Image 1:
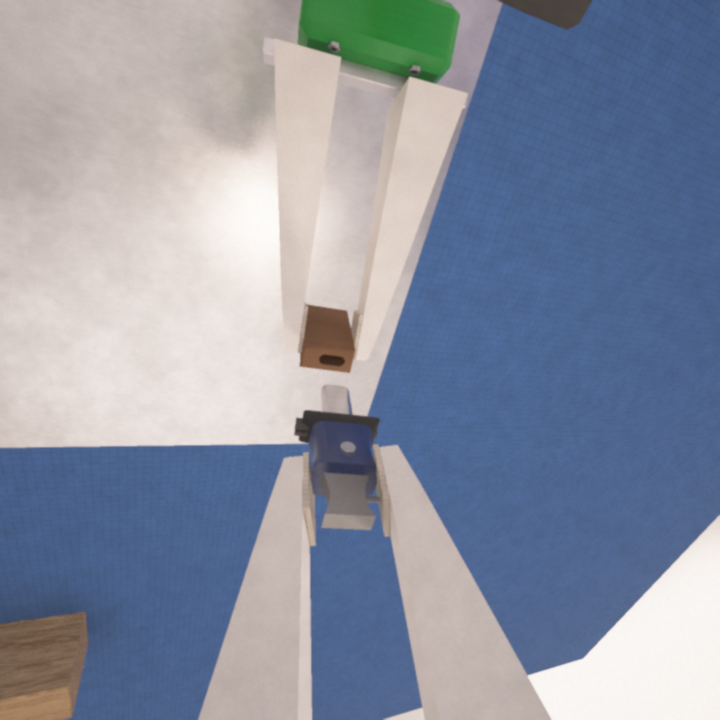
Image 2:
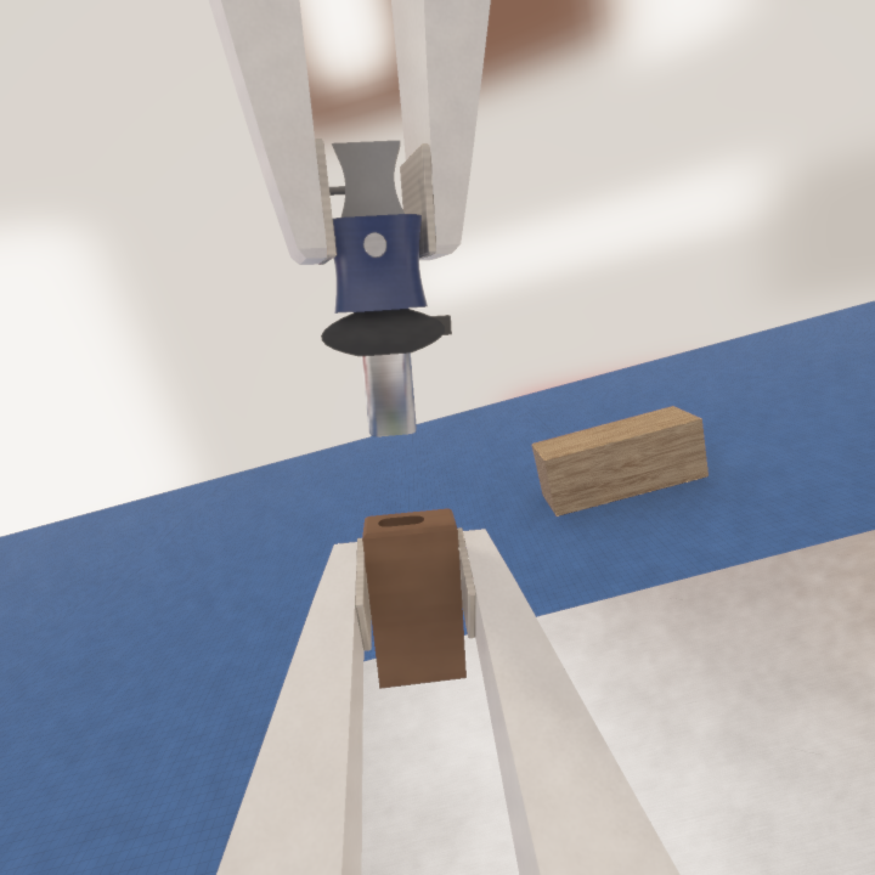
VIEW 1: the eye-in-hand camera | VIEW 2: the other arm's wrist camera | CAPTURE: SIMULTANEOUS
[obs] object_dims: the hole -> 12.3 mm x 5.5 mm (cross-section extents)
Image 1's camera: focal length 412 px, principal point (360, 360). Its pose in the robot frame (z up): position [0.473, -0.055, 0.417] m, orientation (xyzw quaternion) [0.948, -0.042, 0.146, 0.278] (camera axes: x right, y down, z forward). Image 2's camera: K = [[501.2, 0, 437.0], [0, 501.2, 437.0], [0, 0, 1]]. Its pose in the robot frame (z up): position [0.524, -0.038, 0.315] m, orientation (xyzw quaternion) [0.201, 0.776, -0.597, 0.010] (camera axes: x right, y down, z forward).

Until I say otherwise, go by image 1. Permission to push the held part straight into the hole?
Yes. It's lined up and straight, so push it straight in.
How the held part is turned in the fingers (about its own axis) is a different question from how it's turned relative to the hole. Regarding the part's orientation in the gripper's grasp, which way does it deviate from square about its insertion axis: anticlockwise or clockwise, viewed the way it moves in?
Clockwise
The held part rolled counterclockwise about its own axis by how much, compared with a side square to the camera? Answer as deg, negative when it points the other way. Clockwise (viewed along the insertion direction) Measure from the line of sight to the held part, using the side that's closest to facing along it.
-15
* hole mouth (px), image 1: (331, 360)
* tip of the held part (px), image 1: (335, 390)
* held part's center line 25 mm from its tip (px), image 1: (339, 429)
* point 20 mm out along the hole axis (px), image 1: (334, 384)
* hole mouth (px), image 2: (401, 521)
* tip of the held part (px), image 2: (393, 433)
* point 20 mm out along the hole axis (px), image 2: (394, 448)
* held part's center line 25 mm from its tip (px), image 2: (383, 332)
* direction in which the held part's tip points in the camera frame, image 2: [0.07, 0.96, 0.26]
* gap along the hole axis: 24.2 mm
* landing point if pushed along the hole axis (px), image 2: (401, 521)
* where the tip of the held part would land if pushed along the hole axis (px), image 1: (331, 360)
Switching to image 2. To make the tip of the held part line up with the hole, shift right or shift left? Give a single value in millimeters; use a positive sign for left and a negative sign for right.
0.0
